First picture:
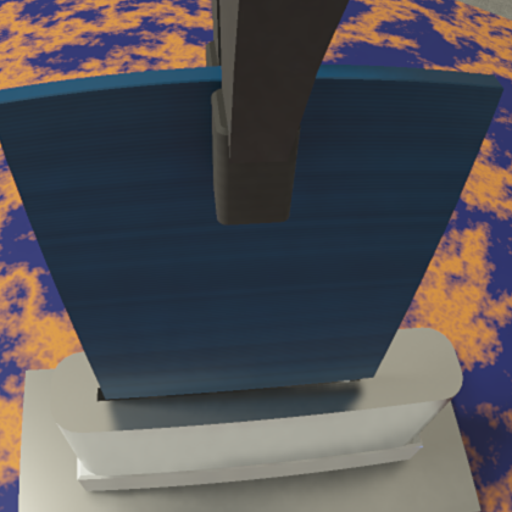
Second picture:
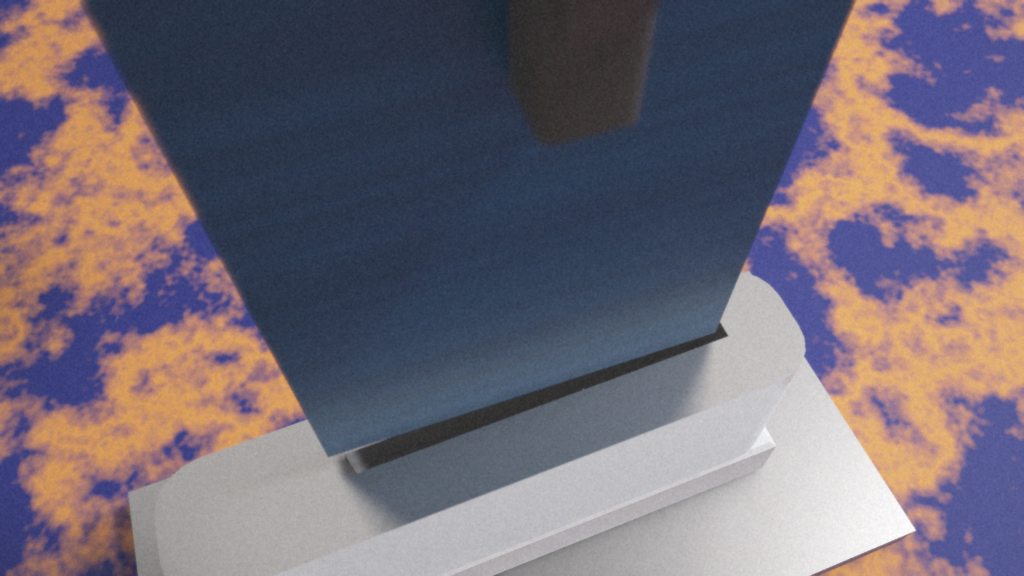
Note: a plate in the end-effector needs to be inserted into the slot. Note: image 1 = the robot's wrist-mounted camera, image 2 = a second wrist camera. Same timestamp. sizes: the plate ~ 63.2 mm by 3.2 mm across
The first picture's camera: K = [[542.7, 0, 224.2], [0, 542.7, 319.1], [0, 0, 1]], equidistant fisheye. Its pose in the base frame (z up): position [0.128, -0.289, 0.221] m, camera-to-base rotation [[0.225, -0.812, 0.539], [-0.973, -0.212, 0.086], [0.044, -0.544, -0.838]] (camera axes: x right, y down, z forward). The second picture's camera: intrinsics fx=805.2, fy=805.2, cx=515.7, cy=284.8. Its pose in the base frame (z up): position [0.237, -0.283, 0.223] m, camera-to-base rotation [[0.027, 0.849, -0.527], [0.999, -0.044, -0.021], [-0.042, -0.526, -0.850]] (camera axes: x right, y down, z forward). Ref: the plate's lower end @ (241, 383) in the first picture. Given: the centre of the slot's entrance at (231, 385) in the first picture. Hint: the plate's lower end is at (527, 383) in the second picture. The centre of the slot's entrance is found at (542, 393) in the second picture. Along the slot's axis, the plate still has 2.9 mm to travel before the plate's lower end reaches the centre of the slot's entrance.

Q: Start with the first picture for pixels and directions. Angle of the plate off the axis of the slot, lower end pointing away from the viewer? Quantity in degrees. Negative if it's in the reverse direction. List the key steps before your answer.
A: If it were straight, the plate would be seen about 27° from end-on
It's seen about 26° from end-on
Its upper end leans 27 - 26 = 1° toward the viewer, so its lower end points away from the viewer
Answer: +1
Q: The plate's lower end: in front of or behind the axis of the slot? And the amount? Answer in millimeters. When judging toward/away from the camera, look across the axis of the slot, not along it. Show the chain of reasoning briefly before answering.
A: The first picture: lower end at (241, 383), slot at (231, 385)
The second picture: lower end at (527, 383), slot at (542, 393)
Let g be the gap along the axis, d the offset away from the first picture's camera, and s the offset to the right in the first picture
s ≈ 2.3 mm
In the first picture it looks 0.6 mm out along the axis: 0.44 g + 0.9 d - 0.02 s = 0.6
In the second picture it looks 1.6 mm out along the axis: 0.41 g - 0.91 d - 0.09 s = 1.6
Solving: g = 2.9 mm, d = -0.7 mm
Answer: In front, 0.7 mm
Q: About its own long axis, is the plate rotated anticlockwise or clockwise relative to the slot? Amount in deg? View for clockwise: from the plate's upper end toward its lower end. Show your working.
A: Across its lower end, its midline runs from (105, 393) to (371, 372)
Matched to the slot, that would run from (105, 395) to (371, 369)
So it's rolled about 1° clockwise
Answer: Clockwise, 1°
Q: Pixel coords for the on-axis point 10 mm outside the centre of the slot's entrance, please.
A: (233, 365)
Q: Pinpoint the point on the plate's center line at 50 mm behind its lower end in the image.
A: (249, 240)
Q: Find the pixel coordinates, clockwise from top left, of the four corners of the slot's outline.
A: (97, 387), (357, 367), (360, 380), (97, 401)
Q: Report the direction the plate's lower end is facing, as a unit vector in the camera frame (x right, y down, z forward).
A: [0.00, 0.54, 0.84]
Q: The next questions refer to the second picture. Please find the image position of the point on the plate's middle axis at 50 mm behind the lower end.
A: (532, 171)
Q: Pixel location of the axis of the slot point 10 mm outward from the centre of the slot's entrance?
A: (541, 365)
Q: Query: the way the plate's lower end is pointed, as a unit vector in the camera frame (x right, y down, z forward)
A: [0.00, 0.54, 0.84]
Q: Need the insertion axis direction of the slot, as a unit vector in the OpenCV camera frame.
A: [0.04, 0.53, 0.85]
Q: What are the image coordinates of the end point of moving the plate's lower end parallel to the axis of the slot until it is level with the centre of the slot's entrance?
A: (527, 391)
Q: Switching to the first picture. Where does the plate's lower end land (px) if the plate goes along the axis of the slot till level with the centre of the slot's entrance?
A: (240, 389)
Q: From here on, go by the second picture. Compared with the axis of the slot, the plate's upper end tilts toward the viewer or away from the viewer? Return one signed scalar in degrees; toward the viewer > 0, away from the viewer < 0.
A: -1
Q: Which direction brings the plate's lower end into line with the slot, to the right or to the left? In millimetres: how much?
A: Right, 2.3 mm
